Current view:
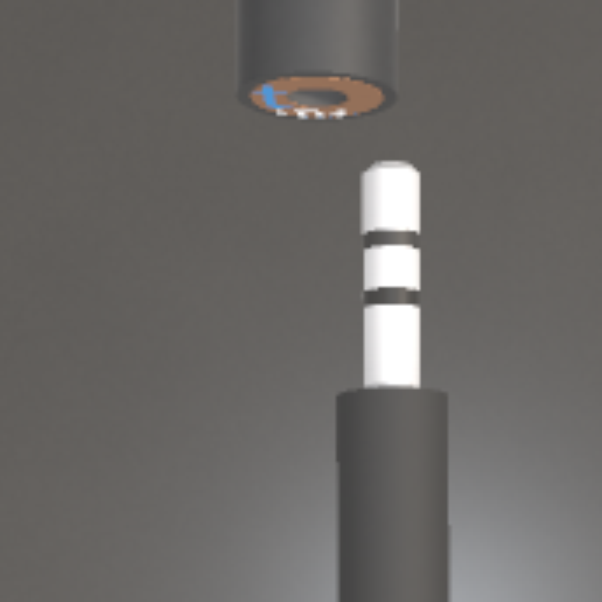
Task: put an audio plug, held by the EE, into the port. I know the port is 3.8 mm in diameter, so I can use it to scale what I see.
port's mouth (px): (317, 97)
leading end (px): (391, 166)
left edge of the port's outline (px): (285, 96)
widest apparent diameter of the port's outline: 63 px
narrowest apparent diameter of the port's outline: 19 px
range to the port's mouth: 12.4 cm
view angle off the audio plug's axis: 75°
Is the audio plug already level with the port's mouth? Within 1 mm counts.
no
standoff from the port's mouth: 3.5 mm
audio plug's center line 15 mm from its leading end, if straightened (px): (389, 412)
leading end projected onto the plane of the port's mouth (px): (391, 108)
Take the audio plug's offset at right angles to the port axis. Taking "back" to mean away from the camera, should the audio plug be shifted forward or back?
forward
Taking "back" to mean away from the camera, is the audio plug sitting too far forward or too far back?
too far back
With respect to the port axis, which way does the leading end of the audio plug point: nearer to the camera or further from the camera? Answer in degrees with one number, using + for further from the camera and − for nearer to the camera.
0
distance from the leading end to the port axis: 5.0 mm
